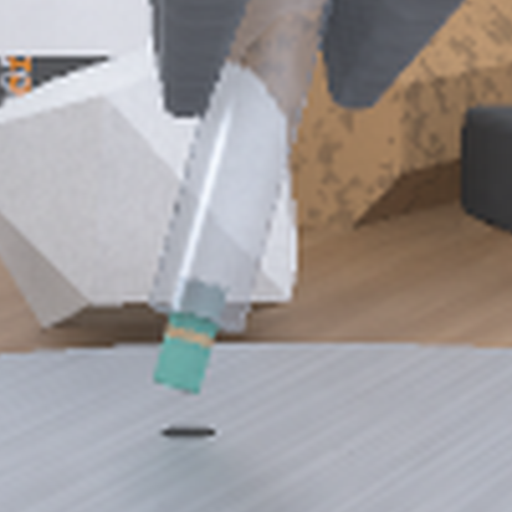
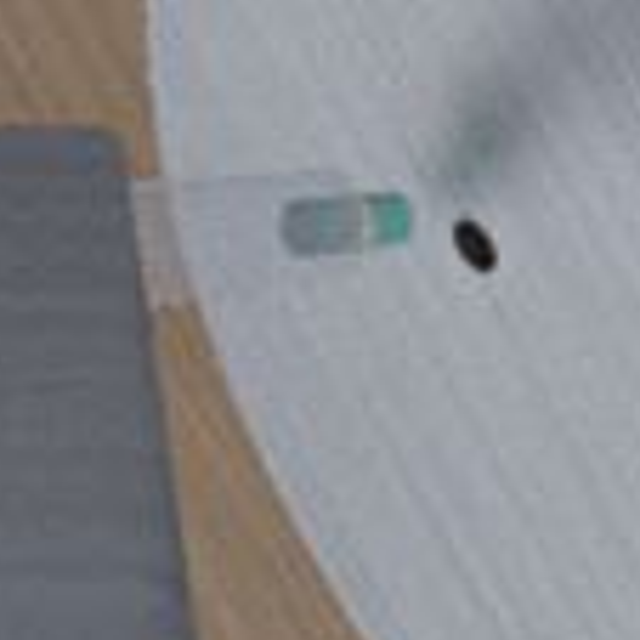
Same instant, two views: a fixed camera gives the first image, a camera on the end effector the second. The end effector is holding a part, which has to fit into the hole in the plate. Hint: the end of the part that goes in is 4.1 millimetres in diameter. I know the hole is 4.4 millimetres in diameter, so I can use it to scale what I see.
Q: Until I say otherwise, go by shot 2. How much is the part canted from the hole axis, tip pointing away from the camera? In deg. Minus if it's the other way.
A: 11

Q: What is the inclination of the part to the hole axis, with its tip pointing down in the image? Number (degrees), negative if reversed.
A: 19

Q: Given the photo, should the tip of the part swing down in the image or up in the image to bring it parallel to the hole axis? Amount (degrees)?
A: 19 degrees up

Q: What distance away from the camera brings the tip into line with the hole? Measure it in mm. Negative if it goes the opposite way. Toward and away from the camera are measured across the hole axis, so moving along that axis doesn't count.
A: -2.6

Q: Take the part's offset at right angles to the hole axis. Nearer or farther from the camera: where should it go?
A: nearer

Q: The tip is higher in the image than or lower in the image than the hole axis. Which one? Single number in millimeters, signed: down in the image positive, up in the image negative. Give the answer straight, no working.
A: -4.6

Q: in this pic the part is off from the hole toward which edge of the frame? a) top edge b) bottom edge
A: a
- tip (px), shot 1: (175, 387)
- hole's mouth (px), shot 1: (188, 432)
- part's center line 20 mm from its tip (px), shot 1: (238, 158)
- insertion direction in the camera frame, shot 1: [0.02, 0.96, 0.28]
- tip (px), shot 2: (396, 219)
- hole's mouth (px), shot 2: (474, 245)
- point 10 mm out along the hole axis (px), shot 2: (372, 309)
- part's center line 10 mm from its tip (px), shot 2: (287, 230)
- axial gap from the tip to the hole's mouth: 2.7 mm
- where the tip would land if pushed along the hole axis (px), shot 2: (423, 202)
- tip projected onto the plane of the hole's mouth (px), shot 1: (175, 419)

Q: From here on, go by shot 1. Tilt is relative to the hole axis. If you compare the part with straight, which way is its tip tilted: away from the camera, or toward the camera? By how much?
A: Toward the camera, 15 degrees

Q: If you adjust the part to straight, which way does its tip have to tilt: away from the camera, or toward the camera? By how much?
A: Away from the camera, 15 degrees
